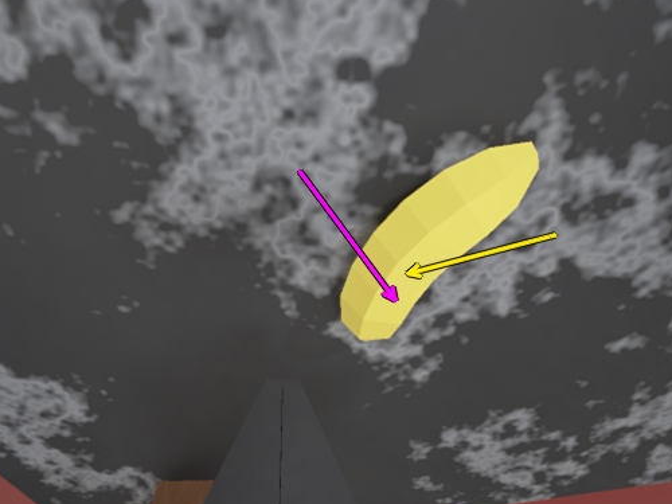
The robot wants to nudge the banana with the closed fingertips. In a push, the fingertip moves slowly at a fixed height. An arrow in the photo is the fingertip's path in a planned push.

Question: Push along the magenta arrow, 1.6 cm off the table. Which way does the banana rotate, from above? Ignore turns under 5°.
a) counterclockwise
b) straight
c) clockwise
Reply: a
